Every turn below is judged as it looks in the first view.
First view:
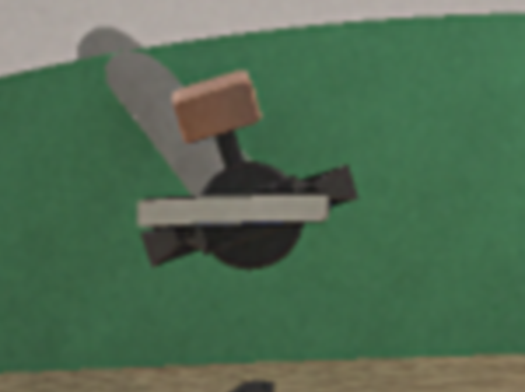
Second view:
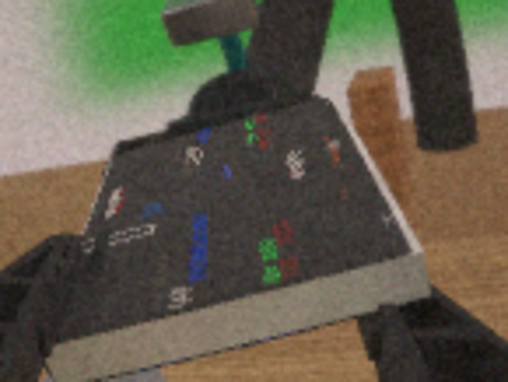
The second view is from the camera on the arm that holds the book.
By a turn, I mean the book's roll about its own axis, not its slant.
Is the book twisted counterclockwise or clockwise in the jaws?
clockwise
